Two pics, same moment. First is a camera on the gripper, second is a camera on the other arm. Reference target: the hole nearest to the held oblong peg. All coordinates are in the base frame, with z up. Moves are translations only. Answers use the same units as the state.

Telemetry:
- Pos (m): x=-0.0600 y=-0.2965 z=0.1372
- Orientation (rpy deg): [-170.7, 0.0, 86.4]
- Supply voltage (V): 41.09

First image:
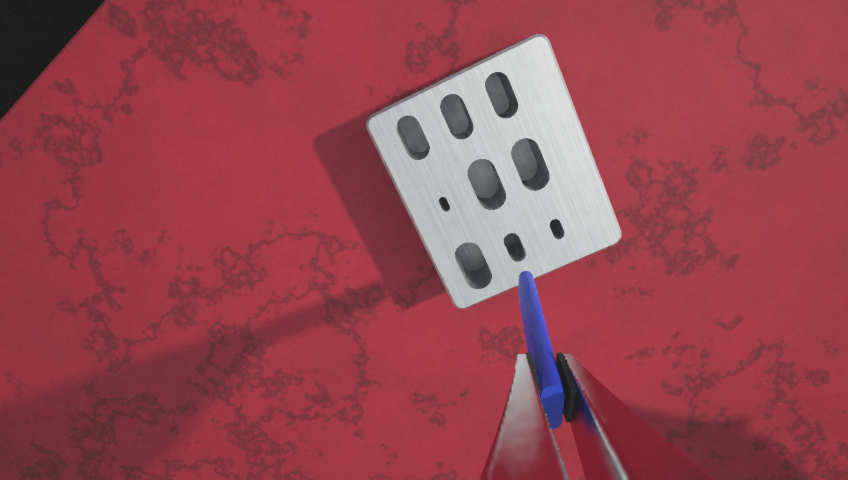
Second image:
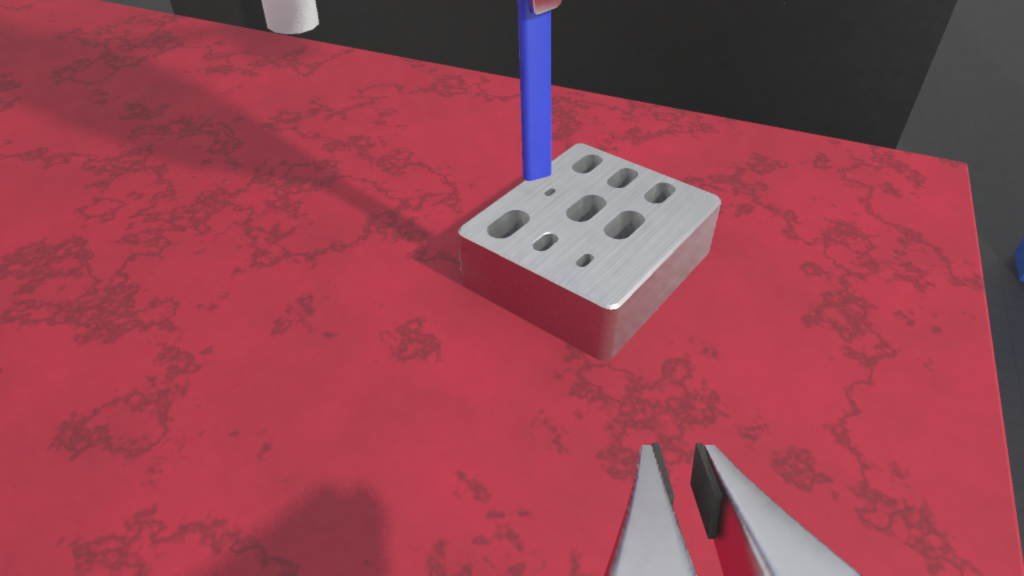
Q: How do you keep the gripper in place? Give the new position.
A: x=-0.0600 y=-0.2965 z=0.1372
